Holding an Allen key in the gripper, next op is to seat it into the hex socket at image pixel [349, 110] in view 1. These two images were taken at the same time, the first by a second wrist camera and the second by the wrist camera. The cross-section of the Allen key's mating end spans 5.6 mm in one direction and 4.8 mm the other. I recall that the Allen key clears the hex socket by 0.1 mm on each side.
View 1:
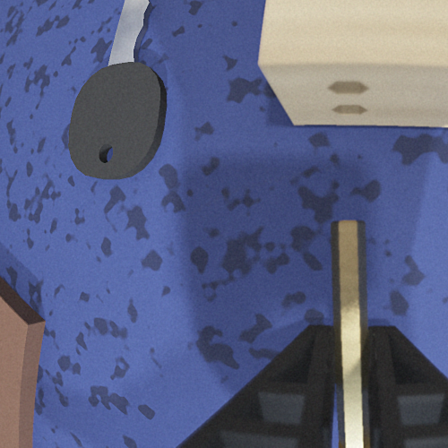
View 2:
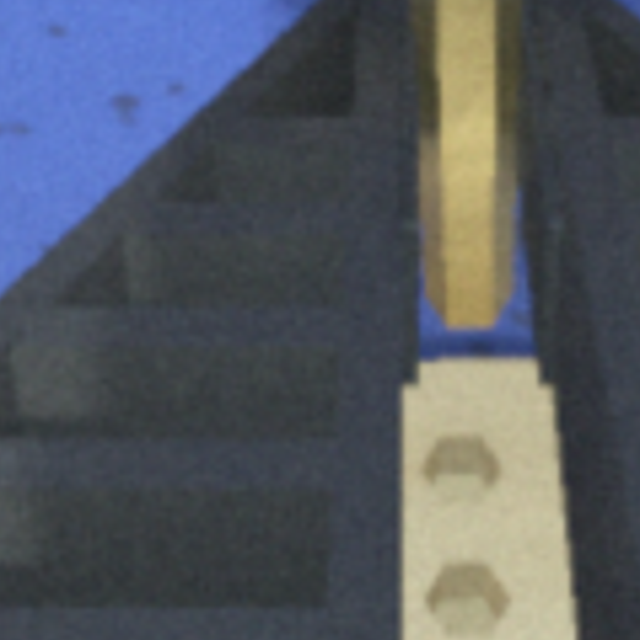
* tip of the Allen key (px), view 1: (347, 220)
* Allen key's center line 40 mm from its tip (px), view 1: (354, 444)
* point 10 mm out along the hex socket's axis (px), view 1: (348, 173)
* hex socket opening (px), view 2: (461, 468)
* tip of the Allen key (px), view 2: (468, 297)
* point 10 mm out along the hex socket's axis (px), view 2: (466, 404)
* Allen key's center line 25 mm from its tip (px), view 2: (466, 60)
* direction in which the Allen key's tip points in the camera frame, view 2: [0.04, 0.64, 0.76]
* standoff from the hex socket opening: 17.0 mm
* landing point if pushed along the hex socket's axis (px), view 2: (460, 416)
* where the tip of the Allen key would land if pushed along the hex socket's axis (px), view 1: (349, 117)
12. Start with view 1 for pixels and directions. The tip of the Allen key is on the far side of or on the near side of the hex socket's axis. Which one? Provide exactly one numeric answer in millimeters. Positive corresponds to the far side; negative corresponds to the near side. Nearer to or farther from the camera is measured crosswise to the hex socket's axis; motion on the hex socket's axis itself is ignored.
4.0
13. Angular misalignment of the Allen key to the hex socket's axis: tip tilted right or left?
left
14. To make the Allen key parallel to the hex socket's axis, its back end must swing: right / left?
left
